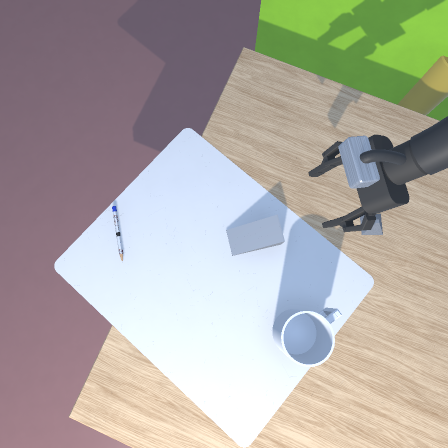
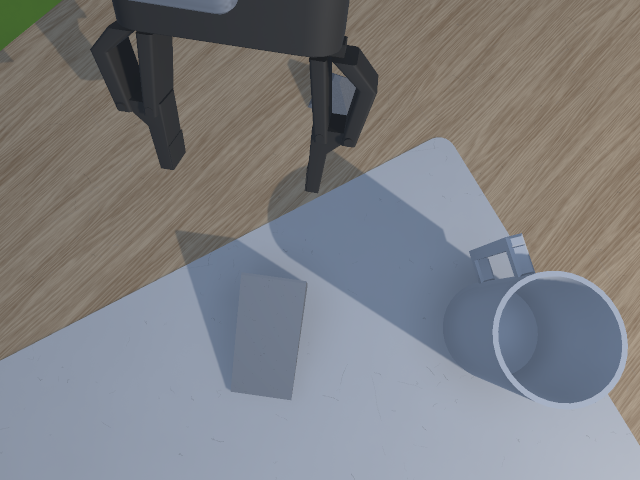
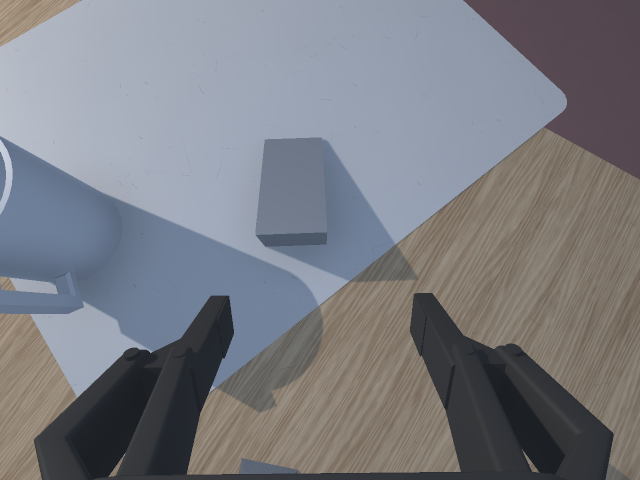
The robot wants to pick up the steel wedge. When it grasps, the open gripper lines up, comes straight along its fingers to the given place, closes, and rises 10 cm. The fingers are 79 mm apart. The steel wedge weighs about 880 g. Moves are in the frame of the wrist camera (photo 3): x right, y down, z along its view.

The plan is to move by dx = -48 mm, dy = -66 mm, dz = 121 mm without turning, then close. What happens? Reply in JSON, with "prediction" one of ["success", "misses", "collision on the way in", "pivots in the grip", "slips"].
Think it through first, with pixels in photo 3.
Open fingertips: (212, 199) and (309, 198)
Their height above the table: 17 mm
Way in: a finger hits the steel wedge at (319, 223).
Answer: {"prediction": "collision on the way in"}

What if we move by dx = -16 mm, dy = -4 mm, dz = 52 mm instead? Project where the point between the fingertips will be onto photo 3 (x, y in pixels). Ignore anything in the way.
(293, 287)

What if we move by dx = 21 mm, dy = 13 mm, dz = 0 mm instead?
(368, 342)

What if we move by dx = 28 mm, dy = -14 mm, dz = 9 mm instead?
(381, 278)

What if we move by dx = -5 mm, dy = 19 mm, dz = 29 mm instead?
(312, 338)

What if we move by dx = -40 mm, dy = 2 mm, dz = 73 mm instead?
(260, 291)

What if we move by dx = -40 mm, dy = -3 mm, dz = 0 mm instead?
(230, 307)

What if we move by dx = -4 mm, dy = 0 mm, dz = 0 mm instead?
(312, 313)

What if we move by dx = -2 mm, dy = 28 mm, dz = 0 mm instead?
(318, 376)
